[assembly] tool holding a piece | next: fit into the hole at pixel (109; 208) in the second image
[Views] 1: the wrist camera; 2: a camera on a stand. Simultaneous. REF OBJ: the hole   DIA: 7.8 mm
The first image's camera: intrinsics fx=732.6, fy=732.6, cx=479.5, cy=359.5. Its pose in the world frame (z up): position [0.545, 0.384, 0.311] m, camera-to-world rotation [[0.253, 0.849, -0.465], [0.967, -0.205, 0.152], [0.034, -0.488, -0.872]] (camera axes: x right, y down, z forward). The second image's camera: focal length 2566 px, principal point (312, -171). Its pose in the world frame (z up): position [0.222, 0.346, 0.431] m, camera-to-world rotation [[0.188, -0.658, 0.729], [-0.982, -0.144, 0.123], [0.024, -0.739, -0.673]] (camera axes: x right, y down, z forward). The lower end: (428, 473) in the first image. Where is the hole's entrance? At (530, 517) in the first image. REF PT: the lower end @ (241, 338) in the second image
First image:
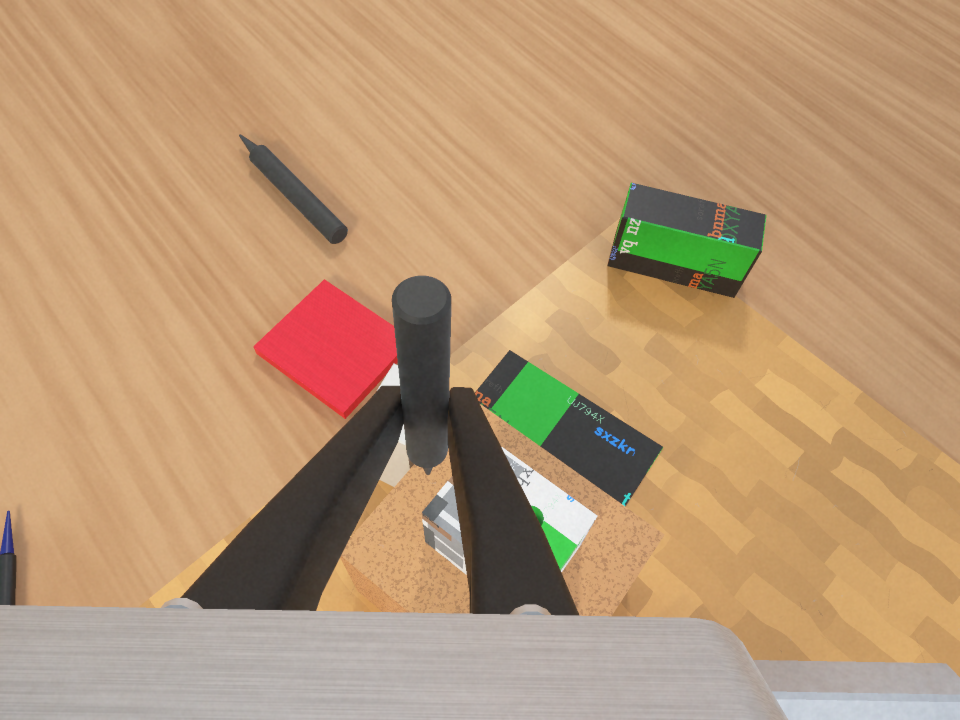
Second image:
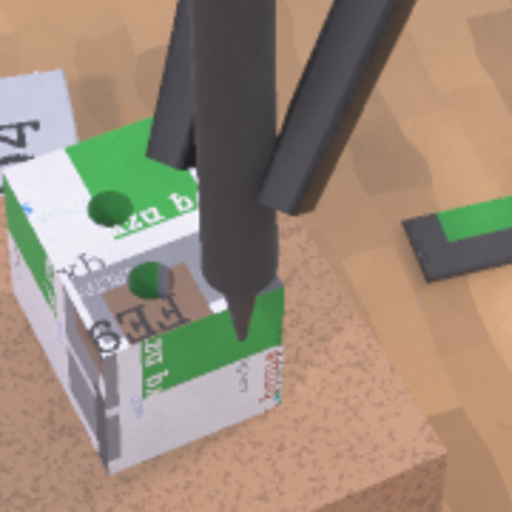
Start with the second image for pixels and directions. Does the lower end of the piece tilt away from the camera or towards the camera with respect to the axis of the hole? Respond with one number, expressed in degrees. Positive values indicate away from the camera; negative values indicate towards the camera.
1
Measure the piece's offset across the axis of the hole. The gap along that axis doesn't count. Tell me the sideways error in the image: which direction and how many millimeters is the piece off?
Right, 21.0 mm
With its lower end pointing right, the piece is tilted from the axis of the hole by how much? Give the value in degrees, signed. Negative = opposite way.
1
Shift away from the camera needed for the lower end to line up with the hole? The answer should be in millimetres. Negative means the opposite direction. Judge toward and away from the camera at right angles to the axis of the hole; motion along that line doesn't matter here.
27.3
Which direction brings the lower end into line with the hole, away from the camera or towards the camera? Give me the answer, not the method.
away
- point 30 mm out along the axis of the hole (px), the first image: (541, 484)
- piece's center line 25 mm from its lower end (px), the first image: (426, 440)
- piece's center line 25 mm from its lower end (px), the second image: (239, 240)
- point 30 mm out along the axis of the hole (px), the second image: (104, 88)
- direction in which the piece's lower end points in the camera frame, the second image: [0.00, 0.73, 0.68]
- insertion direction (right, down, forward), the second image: [-0.02, 0.74, 0.67]
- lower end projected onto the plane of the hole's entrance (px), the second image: (241, 338)
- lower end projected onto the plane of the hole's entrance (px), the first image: (428, 473)
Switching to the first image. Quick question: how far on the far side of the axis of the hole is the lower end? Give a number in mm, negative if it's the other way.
10.8
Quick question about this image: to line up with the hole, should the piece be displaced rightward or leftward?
It should be displaced rightward.
